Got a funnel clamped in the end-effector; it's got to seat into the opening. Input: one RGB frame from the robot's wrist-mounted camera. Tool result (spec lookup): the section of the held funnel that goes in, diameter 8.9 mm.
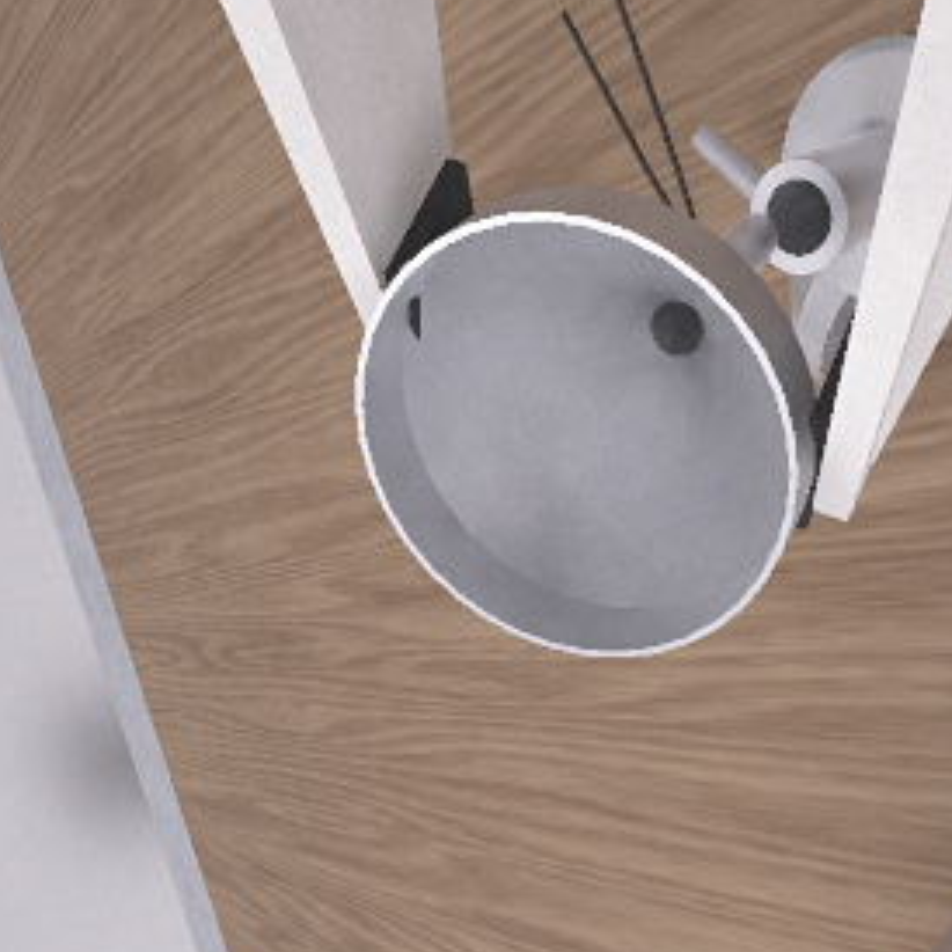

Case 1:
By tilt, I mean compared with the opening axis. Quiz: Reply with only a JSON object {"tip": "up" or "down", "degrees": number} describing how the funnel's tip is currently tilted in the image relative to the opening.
{"tip": "up", "degrees": 9}
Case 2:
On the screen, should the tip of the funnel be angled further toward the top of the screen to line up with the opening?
No
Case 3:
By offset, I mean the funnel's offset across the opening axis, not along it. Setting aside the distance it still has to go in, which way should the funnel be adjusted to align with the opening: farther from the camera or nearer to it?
Nearer
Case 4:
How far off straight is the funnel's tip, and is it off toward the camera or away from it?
11°, away from the camera
